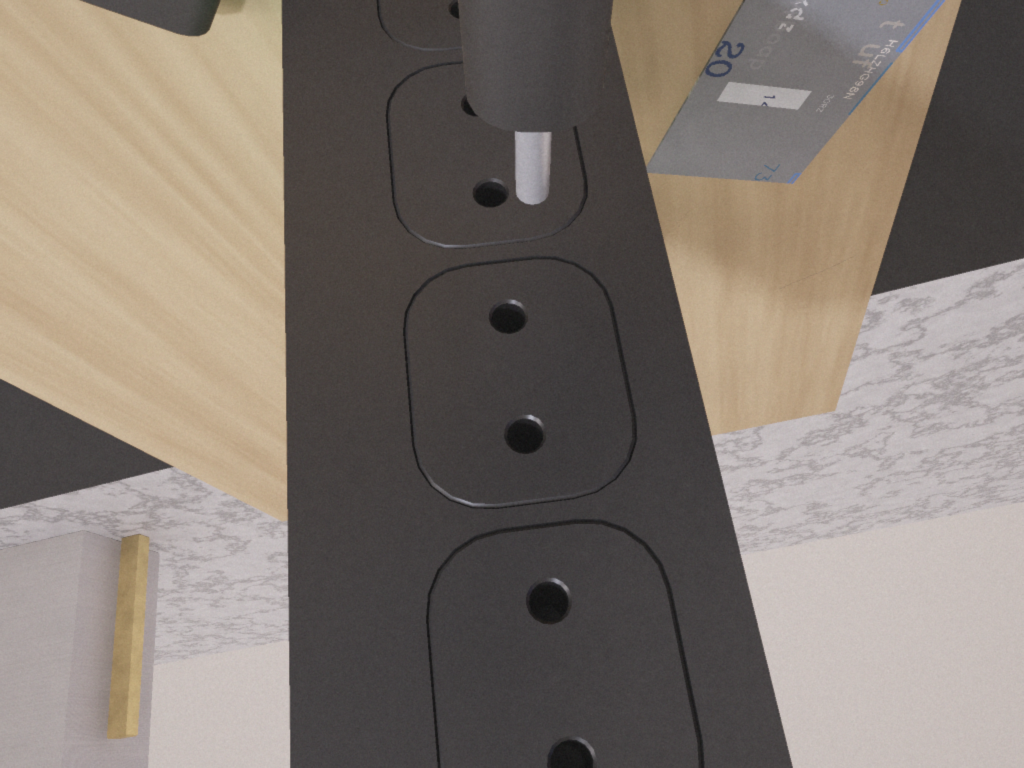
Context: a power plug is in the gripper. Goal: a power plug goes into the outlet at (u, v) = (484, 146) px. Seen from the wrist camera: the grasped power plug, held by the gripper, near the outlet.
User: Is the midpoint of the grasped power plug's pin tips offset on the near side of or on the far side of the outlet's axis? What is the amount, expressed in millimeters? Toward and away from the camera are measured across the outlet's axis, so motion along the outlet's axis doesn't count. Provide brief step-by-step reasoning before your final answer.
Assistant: Tip at (533, 137), outlet at (484, 146)
Gap along the axis ≈ 18.4 mm
Pushed straight in, it lands at (532, 218)
Its miss has a component of 73.2 px to the near side
Scale that way ≈ 4.96 px/mm
Offset = 73.2 / 4.96 = 14.8 mm
So: near side, 14.8 mm
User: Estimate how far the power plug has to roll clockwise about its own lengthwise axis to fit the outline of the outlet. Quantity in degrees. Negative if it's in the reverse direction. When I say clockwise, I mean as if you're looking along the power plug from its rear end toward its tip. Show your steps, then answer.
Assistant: Across its tip, its midline runs from (517, 137) to (548, 138)
Matched to the outlet, that would run from (518, 139) to (548, 136)
So it's rolled about 8° clockwise
So: -8
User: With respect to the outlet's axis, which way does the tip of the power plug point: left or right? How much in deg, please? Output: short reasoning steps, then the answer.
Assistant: Tip at (533, 137)
20 mm back along its center line: (534, 19)
If it were straight, that would be at (533, 19)
The difference has a component of 1.0 px right
At about 8.58 px/mm, that's 1.0 / 8.58 = 0.1 mm
Its rear end leans asin(0.1 / 20) = 0° that way
So: 0°
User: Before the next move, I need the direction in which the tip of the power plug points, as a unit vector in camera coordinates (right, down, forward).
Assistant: [0.01, 0.43, 0.90]
